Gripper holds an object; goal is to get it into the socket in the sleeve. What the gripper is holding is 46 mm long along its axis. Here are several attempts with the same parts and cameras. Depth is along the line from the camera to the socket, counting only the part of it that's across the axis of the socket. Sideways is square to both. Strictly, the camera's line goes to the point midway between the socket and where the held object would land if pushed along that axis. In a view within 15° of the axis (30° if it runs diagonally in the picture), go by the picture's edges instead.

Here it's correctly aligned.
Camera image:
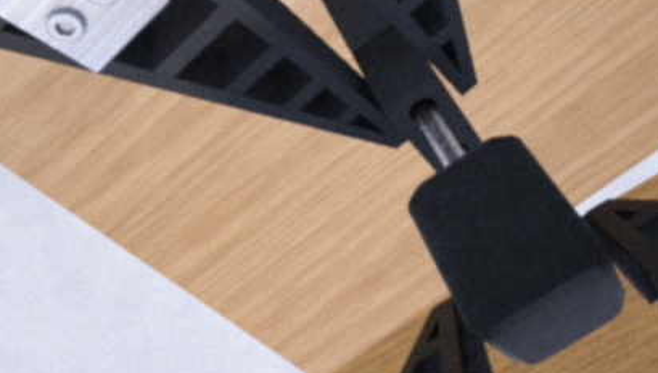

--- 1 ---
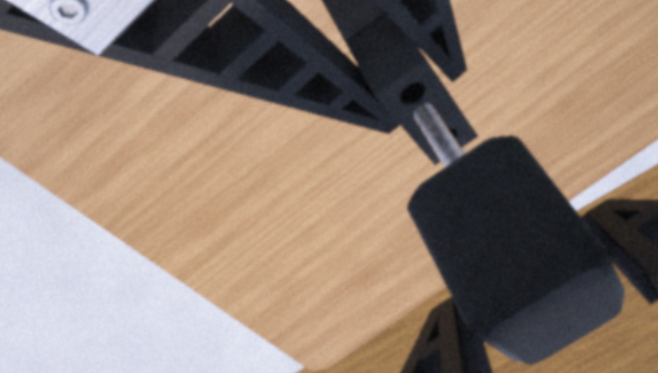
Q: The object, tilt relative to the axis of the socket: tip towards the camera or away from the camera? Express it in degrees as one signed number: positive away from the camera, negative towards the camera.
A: 0
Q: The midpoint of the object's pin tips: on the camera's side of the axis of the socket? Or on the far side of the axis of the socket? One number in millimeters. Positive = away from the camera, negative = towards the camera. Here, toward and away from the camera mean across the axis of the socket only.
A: -1
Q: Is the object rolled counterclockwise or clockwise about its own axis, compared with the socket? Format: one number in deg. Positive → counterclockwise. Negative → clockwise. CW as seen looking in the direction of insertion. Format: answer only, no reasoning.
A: 0
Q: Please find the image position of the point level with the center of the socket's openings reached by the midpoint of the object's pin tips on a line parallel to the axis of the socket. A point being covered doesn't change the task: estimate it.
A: [429, 117]
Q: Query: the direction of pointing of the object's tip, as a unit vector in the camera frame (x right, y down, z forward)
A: [-0.35, -0.67, 0.66]

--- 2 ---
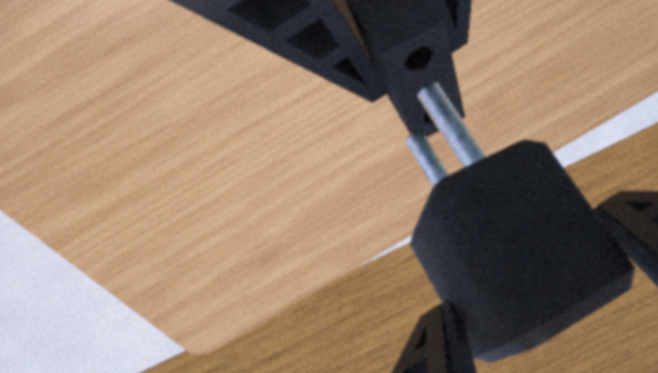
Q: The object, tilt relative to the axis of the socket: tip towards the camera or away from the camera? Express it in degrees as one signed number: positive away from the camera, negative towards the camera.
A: -13
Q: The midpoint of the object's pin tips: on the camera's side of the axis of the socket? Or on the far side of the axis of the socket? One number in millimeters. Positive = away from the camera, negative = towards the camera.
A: 0
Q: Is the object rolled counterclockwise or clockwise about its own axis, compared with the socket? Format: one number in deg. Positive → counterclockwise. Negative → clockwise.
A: -15
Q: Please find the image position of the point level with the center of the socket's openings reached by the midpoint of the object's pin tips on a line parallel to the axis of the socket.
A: [411, 101]
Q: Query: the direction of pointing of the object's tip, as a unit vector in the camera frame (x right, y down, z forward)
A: [-0.47, -0.80, 0.37]

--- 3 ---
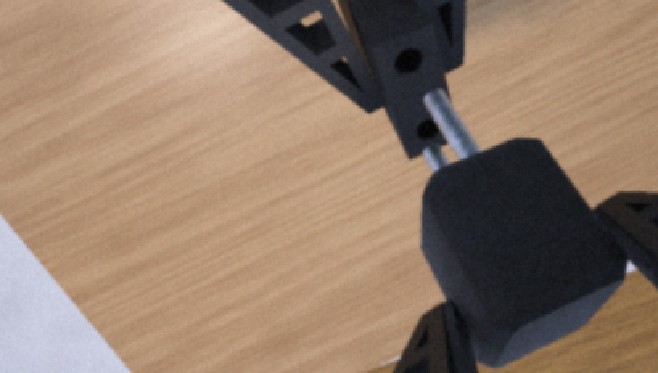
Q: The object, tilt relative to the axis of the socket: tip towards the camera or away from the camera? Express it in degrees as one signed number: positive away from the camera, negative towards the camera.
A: -16
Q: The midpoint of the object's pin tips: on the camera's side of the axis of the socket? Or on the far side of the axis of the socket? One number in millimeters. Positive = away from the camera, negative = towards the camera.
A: 4
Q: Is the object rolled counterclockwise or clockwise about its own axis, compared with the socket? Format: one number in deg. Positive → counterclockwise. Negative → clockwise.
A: -8
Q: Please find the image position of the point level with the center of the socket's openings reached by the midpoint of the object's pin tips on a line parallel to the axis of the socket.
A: [424, 111]
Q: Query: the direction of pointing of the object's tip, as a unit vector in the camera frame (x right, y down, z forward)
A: [-0.39, -0.75, 0.54]

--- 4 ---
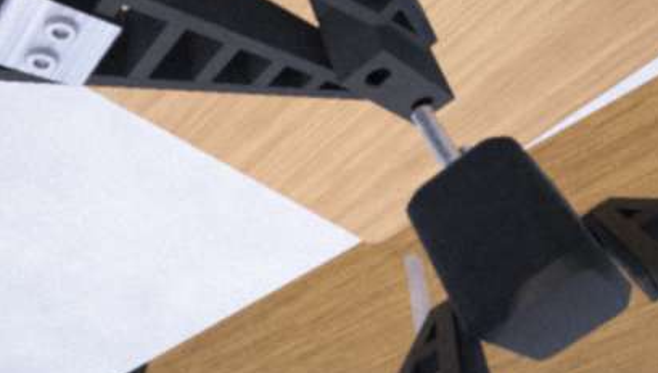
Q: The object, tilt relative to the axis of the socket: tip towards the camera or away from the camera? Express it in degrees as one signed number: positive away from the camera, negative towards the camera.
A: 10
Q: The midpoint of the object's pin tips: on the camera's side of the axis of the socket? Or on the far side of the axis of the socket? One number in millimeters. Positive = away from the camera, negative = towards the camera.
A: -3
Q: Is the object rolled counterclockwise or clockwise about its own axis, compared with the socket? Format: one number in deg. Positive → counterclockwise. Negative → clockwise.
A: -6
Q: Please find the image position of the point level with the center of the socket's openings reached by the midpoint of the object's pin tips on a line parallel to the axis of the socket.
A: [417, 78]
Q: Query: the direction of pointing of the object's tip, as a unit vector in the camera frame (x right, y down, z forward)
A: [-0.35, -0.66, 0.66]

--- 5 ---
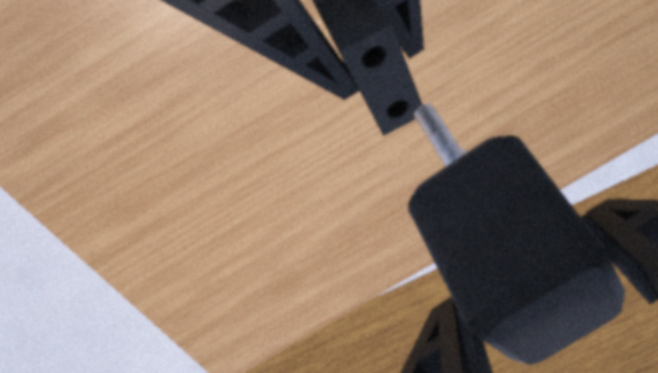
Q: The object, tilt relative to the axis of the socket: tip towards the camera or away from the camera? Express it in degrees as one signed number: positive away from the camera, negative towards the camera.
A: 0
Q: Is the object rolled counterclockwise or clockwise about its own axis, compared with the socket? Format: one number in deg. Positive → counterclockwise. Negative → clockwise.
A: 11
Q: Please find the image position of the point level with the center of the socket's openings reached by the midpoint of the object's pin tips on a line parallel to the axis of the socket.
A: [405, 76]
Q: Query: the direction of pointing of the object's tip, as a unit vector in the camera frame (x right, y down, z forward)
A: [-0.35, -0.66, 0.66]

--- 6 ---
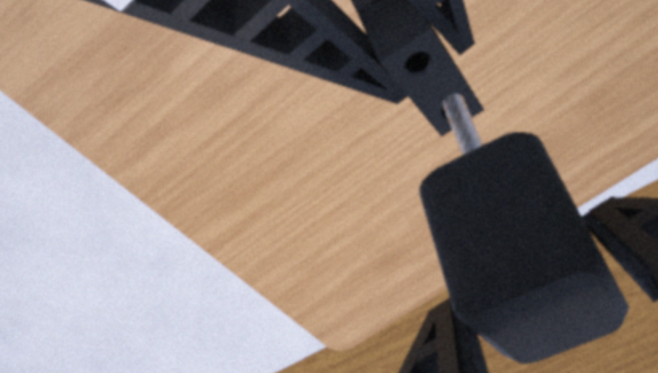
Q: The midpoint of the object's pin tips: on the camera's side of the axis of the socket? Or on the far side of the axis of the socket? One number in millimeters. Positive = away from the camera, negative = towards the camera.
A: 2
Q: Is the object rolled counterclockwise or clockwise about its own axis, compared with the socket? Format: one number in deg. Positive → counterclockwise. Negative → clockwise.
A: -1
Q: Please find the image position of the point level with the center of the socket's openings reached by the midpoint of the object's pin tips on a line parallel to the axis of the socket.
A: [448, 89]
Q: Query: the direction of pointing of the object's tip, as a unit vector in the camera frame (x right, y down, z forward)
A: [-0.18, -0.70, 0.69]

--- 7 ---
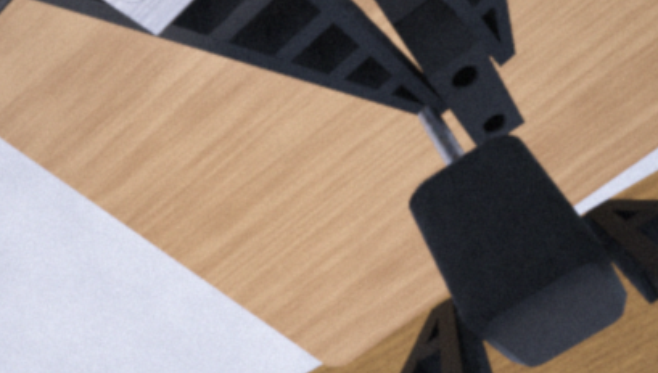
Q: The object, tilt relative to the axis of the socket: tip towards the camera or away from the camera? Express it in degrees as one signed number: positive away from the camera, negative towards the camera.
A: 3
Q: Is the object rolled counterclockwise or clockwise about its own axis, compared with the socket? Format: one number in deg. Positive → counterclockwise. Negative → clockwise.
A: -1
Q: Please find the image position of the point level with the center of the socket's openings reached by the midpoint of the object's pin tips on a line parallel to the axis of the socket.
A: [440, 129]
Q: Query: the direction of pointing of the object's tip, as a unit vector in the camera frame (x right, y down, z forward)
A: [-0.32, -0.64, 0.70]
